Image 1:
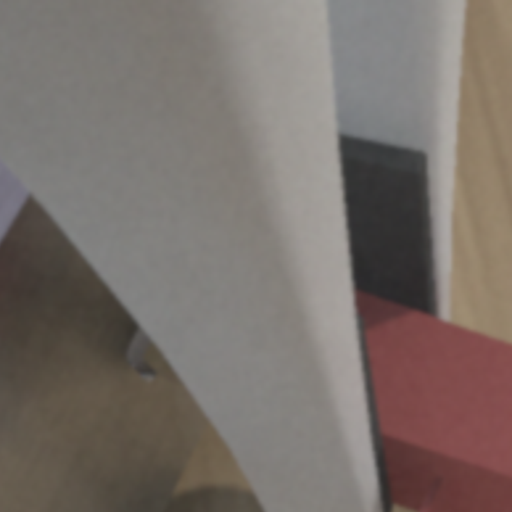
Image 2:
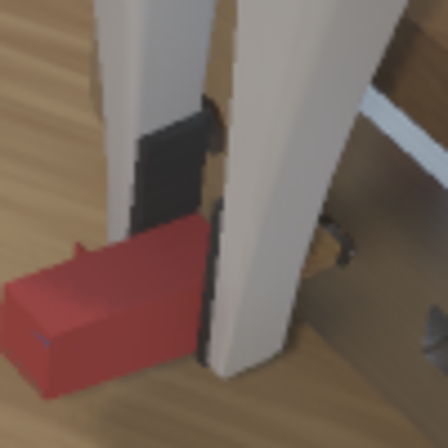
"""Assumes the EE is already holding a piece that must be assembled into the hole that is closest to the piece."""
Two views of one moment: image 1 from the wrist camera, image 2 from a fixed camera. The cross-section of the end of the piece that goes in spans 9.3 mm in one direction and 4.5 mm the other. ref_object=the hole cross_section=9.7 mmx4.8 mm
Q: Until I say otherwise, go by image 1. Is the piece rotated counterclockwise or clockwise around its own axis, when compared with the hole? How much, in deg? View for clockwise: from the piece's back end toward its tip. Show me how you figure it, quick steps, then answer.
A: Across its tip, its midline runs from [150, 371] to [194, 296]
Matched to the hole, that would run from [150, 370] to [194, 296]
So it's rolled about 2° counterclockwise
Answer: 2° counterclockwise

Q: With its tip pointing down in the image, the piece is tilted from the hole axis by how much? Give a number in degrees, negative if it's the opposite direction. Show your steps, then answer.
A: Tip at [172, 333]
30 mm back along its center line: [482, 437]
If it were straight, that would be at [489, 422]
The difference has a component of 16.2 px down in the image
At about 12.06 px/mm, that's 16.2 / 12.06 = 1.3 mm
Its back end leans asin(1.3 / 30) = 2° that way, so its tip points up in the image
Answer: -2

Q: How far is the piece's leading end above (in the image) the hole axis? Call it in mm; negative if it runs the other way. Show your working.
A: Tip at [172, 333], hole at [159, 329]
Gap along the axis ≈ 1.3 mm
Pushed straight in, it lands at [159, 329]
Its miss has a component of 0.1 px up in the image
Scale that way ≈ 11.62 px/mm
Offset = 0.1 / 11.62 = 0.0 mm
Answer: 0.0
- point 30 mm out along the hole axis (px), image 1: [475, 419]
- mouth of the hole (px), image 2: [328, 236]
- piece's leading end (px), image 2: [320, 239]
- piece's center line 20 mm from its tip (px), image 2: [185, 286]
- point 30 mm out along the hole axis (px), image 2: [132, 315]
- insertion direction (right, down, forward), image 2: [0.88, -0.36, 0.31]
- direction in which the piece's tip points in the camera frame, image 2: [0.91, -0.32, 0.27]
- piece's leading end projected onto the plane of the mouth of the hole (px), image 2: [328, 236]
